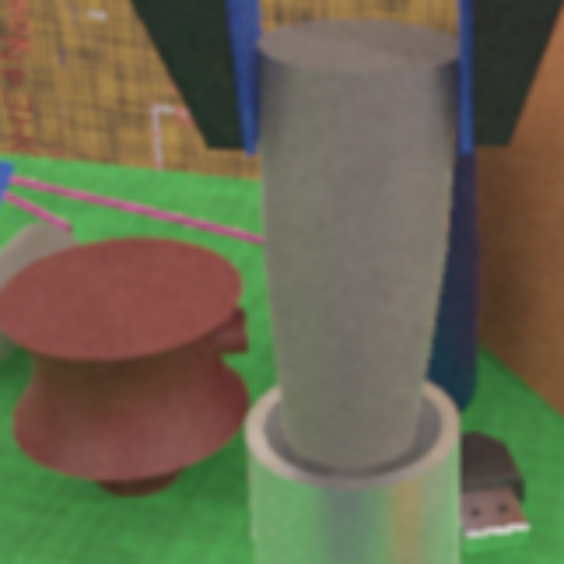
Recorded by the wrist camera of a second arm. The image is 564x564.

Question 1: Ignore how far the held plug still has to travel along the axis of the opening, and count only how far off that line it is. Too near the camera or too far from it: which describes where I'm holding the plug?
Too near the camera.
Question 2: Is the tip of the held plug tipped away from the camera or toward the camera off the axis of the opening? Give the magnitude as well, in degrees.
Toward, 4°
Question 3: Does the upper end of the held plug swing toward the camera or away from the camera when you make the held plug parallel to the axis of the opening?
Toward
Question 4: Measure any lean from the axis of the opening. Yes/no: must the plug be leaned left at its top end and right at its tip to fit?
yes
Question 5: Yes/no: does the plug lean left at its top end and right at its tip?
no
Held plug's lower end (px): (349, 432)
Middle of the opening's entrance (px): (353, 424)
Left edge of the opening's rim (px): (263, 427)
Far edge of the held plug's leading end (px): (348, 399)
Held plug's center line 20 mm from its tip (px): (353, 268)
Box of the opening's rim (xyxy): [263, 374, 442, 478]
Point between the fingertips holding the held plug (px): (360, 117)
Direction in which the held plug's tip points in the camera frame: [-0.03, 0.93, 0.36]
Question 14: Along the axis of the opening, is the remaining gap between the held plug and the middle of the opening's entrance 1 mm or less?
Yes
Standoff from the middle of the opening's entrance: 0.8 mm
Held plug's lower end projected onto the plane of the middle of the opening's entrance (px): (349, 437)
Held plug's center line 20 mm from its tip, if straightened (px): (344, 275)
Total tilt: 5°
